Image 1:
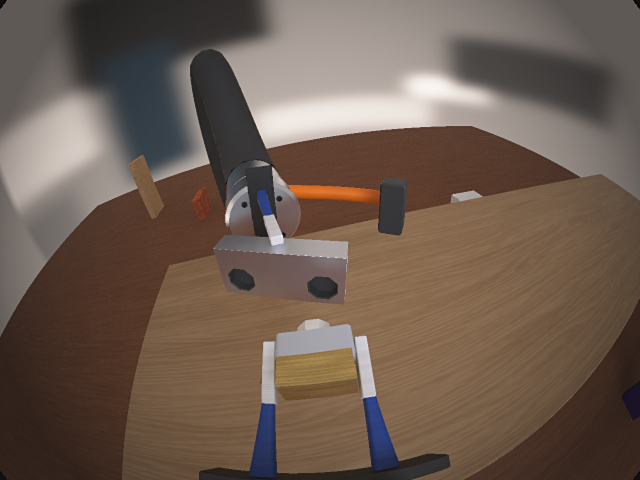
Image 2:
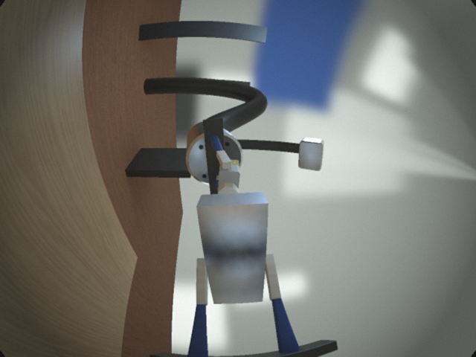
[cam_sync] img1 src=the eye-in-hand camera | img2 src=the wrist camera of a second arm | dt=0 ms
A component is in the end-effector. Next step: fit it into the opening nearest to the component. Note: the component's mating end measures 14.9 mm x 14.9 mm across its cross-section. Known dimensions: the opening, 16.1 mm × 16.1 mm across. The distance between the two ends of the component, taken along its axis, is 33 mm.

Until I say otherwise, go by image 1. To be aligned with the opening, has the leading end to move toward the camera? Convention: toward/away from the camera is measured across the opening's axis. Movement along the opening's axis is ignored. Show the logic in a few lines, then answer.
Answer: Image 1: leading end at (314, 328), opening at (322, 288)
Image 2: leading end at (228, 195), opening at (224, 214)
Let g be the gap along the axis, d the offset away from image 1's camera, and s the offset to the right in image 1
s ≈ -0.2 mm
In image 1 it looks 19.9 mm out along the axis: 0.69 g + 0.72 d = 19.9
In image 2 it looks 1.6 mm across the axis (right is positive): -0.96 d - 0.27 s = 1.6
Solving: g = 30.5 mm, d = -1.6 mm
Answer: no
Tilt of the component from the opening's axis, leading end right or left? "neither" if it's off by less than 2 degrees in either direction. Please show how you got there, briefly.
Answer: Leading end at (314, 328)
30 mm back along its center line: (318, 385)
If it were straight, that would be at (302, 384)
The difference has a component of 15.1 px right
At about 2.5 px/mm, that's 15.1 / 2.5 = 6.0 mm
Its back end leans asin(6.0 / 30) = 12° that way, so its leading end points left
Answer: left
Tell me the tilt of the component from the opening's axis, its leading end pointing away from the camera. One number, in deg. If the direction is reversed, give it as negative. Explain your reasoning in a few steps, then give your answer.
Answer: Leading end at (314, 328)
30 mm back along its center line: (318, 385)
If it were straight, that would be at (302, 384)
The difference has a component of 0.8 px toward the camera
At about 0.95 px/mm, that's 0.8 / 0.95 = 0.8 mm
Its back end leans asin(0.8 / 30) = 2° that way, so its leading end points away from the camera
Answer: 2
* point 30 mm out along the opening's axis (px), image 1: (314, 329)
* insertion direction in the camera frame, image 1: [0.14, -0.52, 0.84]
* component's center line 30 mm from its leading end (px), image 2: (228, 177)
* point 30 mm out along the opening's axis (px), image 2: (225, 195)
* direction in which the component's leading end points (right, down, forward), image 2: [0.05, 0.46, -0.89]
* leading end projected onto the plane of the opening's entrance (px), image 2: (227, 214)
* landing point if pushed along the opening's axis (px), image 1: (322, 286)
